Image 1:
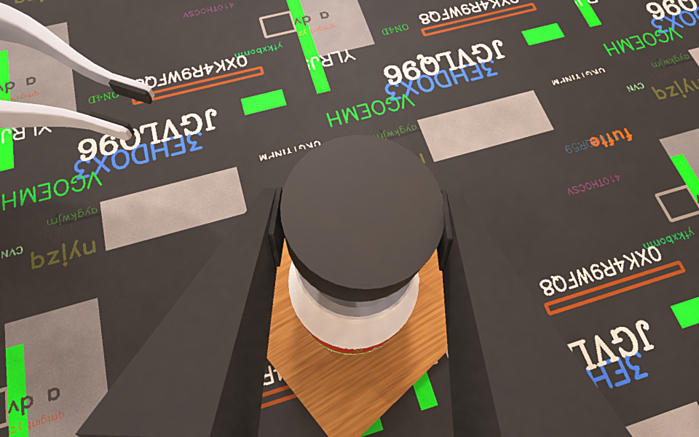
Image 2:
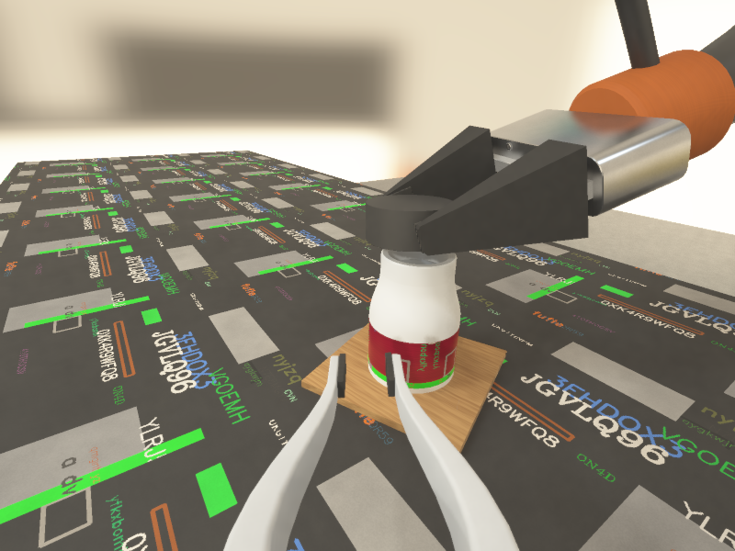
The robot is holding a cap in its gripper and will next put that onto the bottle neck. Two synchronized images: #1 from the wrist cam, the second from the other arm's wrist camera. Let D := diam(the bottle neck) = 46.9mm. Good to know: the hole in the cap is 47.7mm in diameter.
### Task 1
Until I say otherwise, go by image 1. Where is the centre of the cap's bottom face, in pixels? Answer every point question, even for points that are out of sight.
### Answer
[357, 229]
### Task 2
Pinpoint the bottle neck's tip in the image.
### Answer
[356, 256]
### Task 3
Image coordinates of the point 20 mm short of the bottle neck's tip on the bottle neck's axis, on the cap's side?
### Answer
[357, 240]
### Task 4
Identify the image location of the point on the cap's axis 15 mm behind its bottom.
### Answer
[361, 215]
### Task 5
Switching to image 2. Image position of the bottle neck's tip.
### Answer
[418, 252]
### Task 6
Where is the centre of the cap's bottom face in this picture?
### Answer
[408, 238]
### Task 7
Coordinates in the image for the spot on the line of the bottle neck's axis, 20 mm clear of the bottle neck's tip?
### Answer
[420, 221]
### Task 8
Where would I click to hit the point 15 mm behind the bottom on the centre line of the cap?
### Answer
[409, 214]
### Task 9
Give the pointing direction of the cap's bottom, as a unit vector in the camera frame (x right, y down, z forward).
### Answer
[0.00, 0.93, 0.36]
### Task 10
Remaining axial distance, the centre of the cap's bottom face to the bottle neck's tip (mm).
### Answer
10 mm
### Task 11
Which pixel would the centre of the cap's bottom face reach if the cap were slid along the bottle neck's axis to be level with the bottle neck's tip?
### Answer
[407, 253]
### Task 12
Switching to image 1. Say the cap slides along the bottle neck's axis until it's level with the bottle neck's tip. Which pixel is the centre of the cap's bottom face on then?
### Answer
[356, 238]
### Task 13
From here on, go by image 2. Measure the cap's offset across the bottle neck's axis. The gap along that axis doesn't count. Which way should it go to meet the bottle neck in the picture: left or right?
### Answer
Right
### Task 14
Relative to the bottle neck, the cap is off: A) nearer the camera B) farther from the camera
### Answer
A
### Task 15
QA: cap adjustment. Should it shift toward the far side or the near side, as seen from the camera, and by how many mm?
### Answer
Far side, 3 mm
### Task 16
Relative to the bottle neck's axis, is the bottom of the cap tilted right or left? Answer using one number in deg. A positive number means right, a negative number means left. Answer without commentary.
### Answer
+1
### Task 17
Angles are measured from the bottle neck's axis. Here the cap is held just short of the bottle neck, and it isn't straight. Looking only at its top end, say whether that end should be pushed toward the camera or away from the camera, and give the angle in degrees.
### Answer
Toward the camera, 3°
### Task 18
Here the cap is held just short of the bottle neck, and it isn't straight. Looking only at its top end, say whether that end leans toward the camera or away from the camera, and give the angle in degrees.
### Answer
Away from the camera, 3°
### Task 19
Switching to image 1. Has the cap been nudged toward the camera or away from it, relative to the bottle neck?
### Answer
Away from it
